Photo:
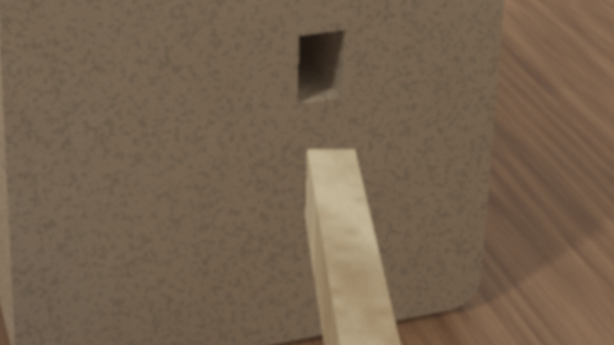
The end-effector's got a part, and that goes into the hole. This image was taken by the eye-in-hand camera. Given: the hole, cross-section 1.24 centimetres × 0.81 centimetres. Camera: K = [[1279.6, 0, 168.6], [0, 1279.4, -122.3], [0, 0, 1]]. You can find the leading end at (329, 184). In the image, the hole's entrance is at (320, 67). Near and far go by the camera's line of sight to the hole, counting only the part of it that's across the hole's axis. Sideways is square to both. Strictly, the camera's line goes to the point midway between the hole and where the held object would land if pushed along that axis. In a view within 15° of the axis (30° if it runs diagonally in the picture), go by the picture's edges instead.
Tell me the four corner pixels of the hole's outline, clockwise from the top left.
(298, 35), (344, 29), (342, 97), (296, 104)
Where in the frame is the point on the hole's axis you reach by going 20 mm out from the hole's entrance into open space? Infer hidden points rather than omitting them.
(371, 124)
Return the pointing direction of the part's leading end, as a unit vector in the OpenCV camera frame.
[0.02, -0.30, 0.95]
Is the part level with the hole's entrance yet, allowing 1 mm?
No
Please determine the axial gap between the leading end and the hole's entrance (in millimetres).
31.7 mm
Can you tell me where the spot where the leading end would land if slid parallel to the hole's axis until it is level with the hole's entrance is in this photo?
(253, 83)
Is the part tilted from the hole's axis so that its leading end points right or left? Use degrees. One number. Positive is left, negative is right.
-13.4
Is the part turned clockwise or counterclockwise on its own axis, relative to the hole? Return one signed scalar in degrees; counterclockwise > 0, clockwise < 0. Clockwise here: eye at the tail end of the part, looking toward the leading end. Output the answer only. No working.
0.0
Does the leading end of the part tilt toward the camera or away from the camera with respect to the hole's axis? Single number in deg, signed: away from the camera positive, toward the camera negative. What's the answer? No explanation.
10.7
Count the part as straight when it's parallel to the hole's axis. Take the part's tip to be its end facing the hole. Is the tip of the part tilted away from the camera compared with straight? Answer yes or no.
yes
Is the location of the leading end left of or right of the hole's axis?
Left
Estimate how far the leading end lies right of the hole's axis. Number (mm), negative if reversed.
-10.2
